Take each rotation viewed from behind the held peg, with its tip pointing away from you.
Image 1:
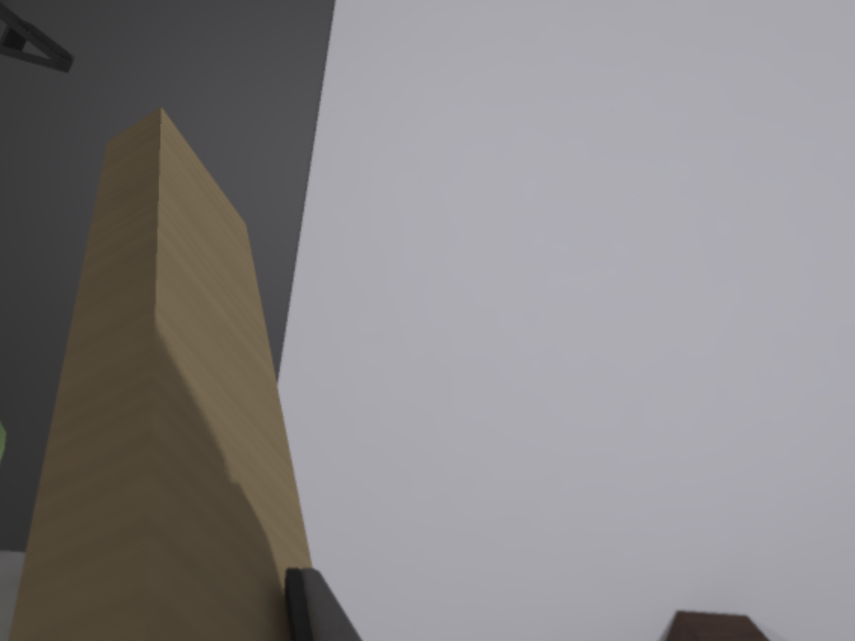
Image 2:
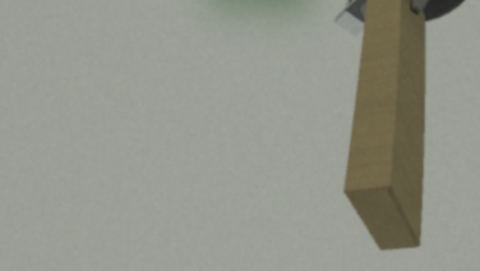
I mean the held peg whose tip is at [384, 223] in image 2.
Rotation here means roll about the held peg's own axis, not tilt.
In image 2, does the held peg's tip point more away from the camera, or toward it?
toward
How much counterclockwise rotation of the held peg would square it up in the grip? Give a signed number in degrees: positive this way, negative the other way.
-31.9
